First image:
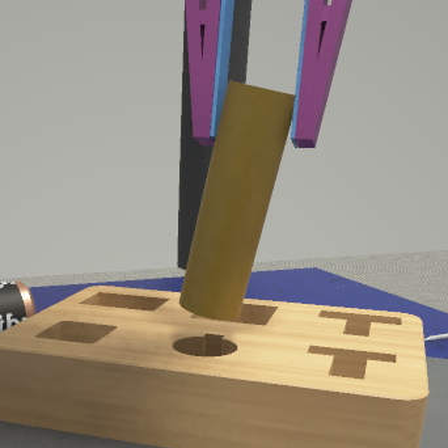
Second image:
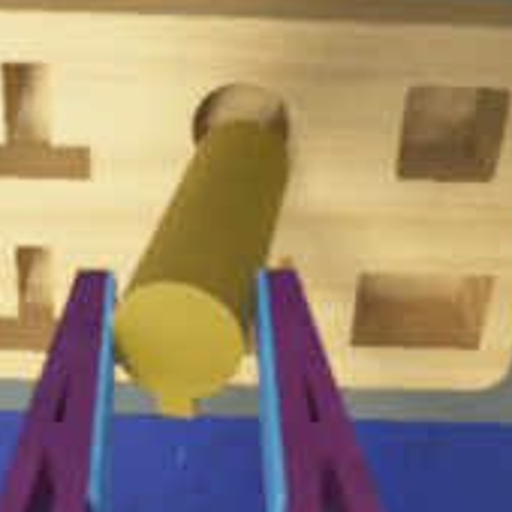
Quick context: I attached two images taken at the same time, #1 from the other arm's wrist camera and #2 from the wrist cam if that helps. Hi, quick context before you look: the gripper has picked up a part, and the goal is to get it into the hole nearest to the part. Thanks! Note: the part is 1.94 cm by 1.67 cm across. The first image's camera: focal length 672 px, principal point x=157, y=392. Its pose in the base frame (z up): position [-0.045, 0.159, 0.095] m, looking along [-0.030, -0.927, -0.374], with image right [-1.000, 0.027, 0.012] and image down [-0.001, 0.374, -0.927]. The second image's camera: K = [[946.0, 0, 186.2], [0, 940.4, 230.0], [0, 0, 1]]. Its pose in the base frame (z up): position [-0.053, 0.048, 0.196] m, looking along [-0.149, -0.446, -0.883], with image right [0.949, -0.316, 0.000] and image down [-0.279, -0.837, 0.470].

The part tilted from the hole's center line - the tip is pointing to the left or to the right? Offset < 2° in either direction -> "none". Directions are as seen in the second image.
right
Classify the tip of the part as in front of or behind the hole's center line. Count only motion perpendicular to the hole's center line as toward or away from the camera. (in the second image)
behind
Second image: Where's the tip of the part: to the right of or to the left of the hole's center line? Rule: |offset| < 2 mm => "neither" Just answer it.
neither
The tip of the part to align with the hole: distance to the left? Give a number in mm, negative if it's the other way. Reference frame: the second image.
-0.6
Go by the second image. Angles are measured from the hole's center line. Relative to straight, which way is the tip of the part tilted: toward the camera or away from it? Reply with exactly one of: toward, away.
away
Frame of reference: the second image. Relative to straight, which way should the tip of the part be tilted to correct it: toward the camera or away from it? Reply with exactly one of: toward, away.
toward
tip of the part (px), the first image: x=209, y=308
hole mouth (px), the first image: x=204, y=346
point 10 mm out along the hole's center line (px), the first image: x=206, y=310
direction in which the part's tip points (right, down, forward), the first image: [-0.20, 0.88, 0.43]
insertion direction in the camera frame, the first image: [-0.01, 0.93, 0.37]
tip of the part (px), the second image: x=241, y=165
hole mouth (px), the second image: x=240, y=128
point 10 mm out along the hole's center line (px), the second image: x=243, y=150
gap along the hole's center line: 9.8 mm
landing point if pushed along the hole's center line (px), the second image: x=239, y=143
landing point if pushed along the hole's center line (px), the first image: x=207, y=343
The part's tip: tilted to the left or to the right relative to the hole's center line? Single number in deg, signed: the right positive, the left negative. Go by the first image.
-11
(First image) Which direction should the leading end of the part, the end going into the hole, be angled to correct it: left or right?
right
